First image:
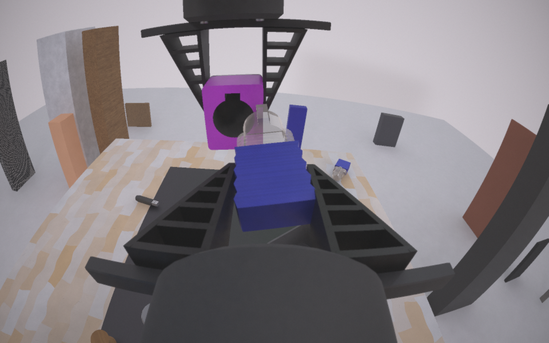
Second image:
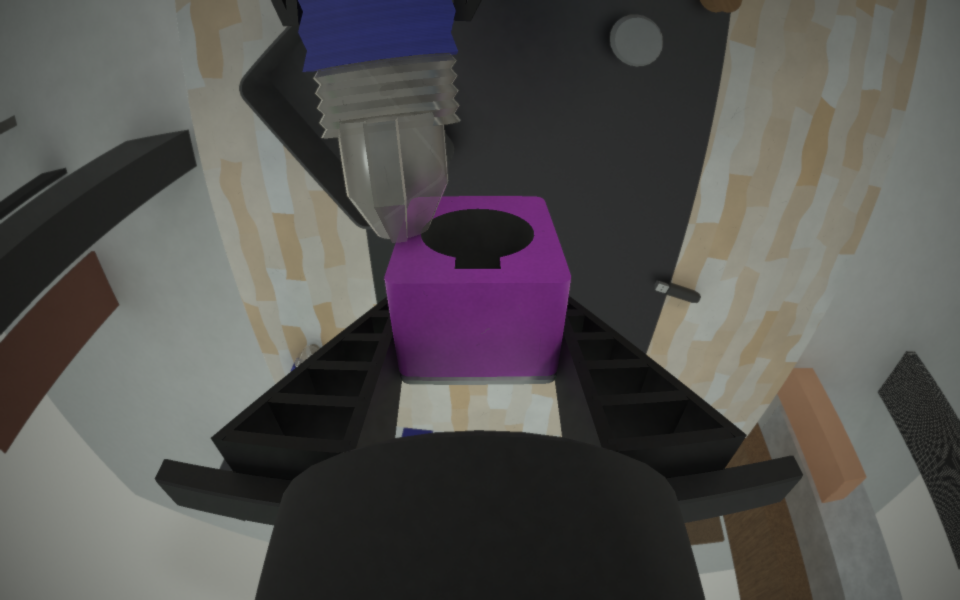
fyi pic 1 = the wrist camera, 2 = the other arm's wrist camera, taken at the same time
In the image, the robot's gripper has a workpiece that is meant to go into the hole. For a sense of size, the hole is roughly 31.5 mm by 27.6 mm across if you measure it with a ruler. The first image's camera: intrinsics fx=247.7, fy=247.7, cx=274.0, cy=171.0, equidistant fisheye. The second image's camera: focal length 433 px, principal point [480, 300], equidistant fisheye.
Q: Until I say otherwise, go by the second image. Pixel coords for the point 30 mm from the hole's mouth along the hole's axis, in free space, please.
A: [477, 108]

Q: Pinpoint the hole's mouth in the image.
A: [477, 231]

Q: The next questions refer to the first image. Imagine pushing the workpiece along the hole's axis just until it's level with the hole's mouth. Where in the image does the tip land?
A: [261, 118]

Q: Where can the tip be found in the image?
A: [261, 119]

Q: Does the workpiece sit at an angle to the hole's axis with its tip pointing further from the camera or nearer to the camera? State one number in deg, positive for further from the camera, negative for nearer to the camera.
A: -4.6

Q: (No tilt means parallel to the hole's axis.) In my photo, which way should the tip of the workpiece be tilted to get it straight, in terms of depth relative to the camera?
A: Away from the camera

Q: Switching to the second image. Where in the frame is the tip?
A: [402, 228]

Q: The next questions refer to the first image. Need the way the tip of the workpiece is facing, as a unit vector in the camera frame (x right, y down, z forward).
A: [-0.12, -0.65, 0.75]

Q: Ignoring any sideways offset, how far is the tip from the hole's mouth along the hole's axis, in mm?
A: 0.8 mm

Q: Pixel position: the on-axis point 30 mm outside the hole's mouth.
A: [229, 140]

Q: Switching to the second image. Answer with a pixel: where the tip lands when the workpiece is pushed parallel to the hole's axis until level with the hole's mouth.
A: [403, 231]

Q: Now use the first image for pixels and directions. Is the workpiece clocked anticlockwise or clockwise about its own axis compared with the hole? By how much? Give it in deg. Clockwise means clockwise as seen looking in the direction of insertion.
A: 4.1° anticlockwise

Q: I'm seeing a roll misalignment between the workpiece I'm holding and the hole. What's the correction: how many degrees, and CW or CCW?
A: 4.1° CW

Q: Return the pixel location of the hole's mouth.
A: [233, 119]

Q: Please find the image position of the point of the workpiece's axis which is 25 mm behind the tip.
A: [265, 140]

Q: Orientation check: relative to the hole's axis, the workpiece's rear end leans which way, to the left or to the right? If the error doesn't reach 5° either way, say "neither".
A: neither

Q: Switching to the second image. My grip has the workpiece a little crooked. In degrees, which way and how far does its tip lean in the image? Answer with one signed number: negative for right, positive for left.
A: -2.4°

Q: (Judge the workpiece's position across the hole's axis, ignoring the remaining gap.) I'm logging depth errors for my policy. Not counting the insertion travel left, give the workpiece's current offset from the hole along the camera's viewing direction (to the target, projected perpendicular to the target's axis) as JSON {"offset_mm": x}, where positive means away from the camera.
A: {"offset_mm": 2.1}

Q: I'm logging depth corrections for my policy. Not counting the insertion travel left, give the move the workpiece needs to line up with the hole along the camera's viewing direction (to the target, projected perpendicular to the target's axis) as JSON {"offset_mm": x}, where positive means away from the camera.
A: {"offset_mm": -2.1}

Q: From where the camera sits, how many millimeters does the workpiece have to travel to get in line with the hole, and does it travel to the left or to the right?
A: 18.2 mm, to the right
